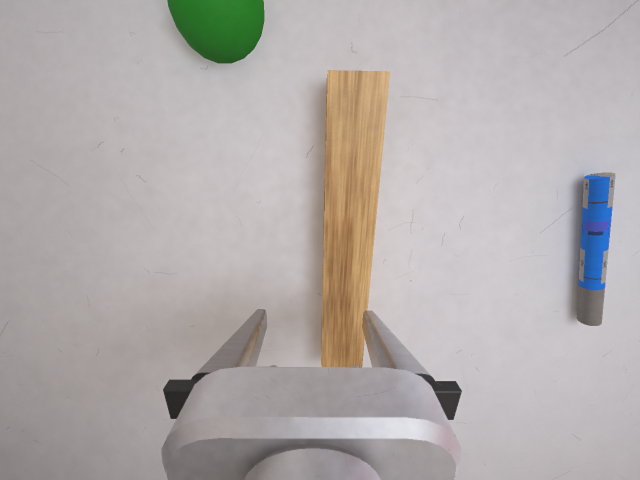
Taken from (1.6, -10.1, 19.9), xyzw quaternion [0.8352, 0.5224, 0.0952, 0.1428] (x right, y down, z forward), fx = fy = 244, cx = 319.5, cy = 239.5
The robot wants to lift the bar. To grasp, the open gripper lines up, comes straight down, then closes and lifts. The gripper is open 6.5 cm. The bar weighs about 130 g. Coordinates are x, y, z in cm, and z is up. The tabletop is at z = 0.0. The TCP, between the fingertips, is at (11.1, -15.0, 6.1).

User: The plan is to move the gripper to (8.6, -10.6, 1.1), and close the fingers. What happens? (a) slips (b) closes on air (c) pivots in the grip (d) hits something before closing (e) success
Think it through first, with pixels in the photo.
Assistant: Open fingertips: (310, 235) and (389, 237)
Their height above the table: 1.1 cm
Way in: clear.
The fingers overlap it by 1.2 cm from their tips.
Width at the pads: 3.7 cm
Once gripped, the pads press on it head-on.
Weight: about 130 g
Center of mass: (346, 247), 1.0 cm horizontally from the middle of where it's gripped
The pads can hold that.
Answer: e

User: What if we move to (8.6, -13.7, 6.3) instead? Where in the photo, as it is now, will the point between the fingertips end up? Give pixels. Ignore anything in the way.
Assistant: (315, 283)

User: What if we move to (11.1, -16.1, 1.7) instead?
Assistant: (303, 291)

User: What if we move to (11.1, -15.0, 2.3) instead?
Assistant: (315, 289)

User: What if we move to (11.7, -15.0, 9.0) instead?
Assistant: (318, 358)

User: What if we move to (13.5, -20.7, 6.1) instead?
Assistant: (260, 370)

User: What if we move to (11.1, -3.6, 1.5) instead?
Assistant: (445, 228)

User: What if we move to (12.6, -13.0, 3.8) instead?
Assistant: (346, 305)
